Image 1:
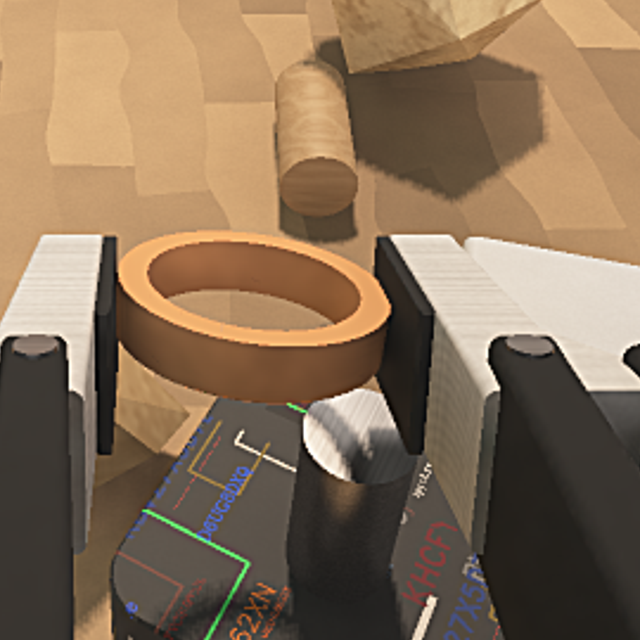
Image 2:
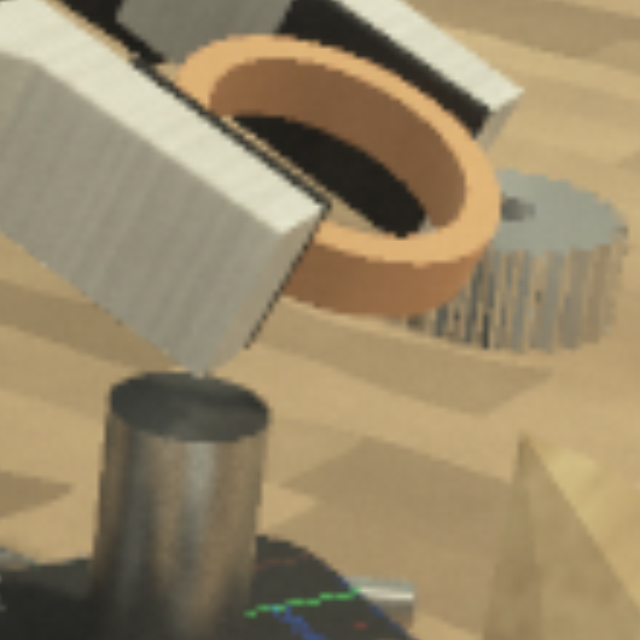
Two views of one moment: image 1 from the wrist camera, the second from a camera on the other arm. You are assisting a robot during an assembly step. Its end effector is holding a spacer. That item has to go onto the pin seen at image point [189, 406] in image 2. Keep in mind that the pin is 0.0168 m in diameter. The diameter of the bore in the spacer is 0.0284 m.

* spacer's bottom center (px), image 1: [246, 334]
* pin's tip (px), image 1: [361, 434]
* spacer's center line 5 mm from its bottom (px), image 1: [250, 301]
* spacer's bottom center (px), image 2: [309, 200]
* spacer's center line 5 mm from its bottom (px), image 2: [327, 165]
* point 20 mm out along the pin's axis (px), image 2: [208, 226]
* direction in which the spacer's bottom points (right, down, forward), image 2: [-0.28, 0.76, 0.58]
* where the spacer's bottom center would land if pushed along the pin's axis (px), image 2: [289, 360]
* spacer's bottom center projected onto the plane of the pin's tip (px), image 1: [239, 420]
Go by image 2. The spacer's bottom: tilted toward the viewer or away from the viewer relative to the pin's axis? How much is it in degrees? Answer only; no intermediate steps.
14° away
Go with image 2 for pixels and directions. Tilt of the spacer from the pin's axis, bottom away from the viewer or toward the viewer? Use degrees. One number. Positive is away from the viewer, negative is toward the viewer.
14
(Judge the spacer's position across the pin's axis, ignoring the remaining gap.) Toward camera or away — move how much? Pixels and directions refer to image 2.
14.7 mm toward the camera.
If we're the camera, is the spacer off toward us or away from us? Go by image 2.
away from us
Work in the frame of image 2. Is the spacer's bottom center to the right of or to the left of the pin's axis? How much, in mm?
9.8 mm right
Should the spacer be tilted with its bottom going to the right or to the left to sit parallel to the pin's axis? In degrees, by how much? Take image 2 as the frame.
16° right
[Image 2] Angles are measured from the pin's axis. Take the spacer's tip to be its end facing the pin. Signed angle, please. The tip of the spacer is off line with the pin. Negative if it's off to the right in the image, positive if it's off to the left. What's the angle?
16°
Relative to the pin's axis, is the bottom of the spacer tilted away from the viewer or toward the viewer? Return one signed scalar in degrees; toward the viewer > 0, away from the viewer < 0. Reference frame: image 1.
22
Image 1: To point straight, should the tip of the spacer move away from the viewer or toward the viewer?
away
